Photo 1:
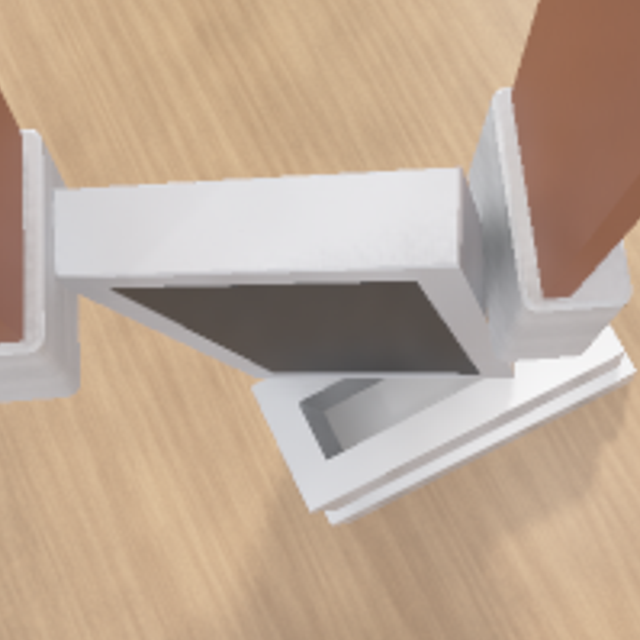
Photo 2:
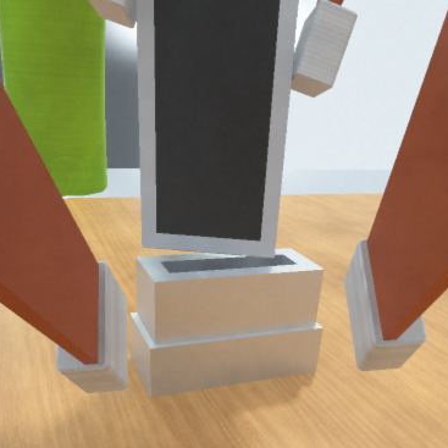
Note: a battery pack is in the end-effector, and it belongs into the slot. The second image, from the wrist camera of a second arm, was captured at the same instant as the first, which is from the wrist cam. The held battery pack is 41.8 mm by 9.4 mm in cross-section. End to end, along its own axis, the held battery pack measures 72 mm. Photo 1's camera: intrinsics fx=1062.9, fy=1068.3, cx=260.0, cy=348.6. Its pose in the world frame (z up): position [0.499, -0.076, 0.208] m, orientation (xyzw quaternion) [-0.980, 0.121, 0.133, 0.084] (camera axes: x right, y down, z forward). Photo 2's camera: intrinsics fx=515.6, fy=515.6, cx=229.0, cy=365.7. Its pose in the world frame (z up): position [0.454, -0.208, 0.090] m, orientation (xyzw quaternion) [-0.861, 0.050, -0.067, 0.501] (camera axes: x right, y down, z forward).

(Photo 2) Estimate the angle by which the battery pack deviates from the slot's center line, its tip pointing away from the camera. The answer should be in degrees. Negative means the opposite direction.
-2
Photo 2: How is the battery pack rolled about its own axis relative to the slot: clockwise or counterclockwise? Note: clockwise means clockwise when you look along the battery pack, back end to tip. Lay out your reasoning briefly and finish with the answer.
Across its tip, its midline runs from [145, 244] to [274, 254]
Matched to the slot, that would run from [145, 252] to [268, 246]
So it's rolled about 28° clockwise
Final answer: clockwise
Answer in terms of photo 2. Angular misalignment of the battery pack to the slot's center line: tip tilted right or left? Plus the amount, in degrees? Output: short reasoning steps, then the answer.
Tip at [209, 249]
50 mm back along its center line: [216, 69]
If it were straight, that would be at [218, 69]
The difference has a component of 2.1 px left
At about 3.65 px/mm, that's 2.1 / 3.65 = 0.6 mm
Its back end leans asin(0.6 / 50) = 1° that way, so its tip points right
Final answer: right, 1°
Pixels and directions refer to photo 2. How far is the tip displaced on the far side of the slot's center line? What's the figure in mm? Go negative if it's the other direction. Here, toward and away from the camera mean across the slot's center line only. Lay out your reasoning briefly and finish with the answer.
Tip at [209, 249], slot at [230, 263]
Gap along the axis ≈ 2.9 mm
Pushed straight in, it lands at [209, 258]
Its miss has a component of 3.7 px away from the camera
Scale that way ≈ 0.97 px/mm
Offset = 3.7 / 0.97 = 3.8 mm
Final answer: +3.8
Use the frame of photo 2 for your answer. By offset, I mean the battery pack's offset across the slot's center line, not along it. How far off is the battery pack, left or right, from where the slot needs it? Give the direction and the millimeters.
6.9 mm left
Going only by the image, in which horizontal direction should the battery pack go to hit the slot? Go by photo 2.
Rightward
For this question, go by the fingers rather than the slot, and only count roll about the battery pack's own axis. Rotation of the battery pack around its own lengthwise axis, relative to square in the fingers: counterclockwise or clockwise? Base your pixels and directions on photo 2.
clockwise
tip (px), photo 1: [381, 349]
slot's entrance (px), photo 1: [428, 370]
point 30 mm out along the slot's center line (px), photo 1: [399, 344]
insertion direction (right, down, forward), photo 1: [0.28, 0.13, 0.95]
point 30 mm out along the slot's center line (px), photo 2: [237, 162]
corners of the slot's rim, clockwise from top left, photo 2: [159, 261], [283, 254], [298, 264], [169, 273]
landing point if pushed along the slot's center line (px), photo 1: [384, 351]
